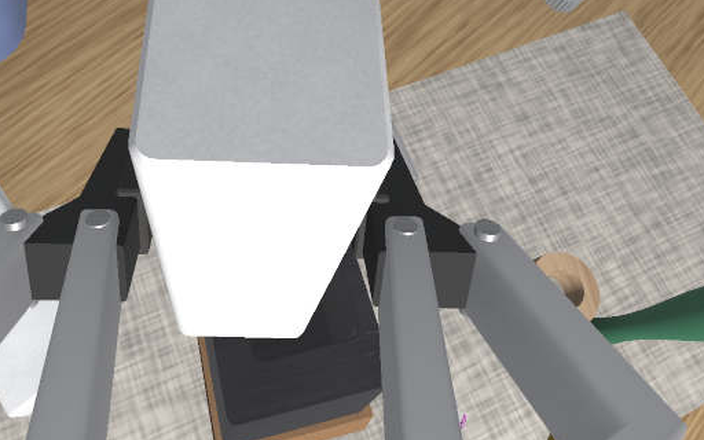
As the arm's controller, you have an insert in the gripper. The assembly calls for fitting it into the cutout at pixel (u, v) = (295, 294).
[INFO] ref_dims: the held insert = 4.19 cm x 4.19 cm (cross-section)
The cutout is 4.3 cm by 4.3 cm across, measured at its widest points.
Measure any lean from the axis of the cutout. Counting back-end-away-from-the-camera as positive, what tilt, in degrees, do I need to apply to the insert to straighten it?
4 degrees
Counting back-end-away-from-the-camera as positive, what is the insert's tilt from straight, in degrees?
-4 degrees
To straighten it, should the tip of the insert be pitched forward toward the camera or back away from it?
The tip should be pitched forward toward the camera.
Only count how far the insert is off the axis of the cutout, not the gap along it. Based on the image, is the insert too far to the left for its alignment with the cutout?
Yes
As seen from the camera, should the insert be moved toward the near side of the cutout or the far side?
far
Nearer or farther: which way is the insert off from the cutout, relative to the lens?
Nearer
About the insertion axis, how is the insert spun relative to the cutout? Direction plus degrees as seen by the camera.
CW 14°
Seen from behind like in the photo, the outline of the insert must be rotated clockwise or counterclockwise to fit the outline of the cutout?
counterclockwise
